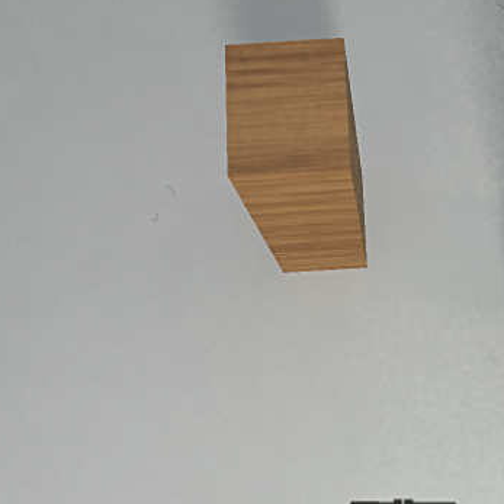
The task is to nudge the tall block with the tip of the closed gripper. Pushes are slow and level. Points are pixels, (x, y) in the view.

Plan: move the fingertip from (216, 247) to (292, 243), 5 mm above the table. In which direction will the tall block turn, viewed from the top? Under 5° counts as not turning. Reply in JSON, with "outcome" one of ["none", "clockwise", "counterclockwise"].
{"outcome": "counterclockwise"}
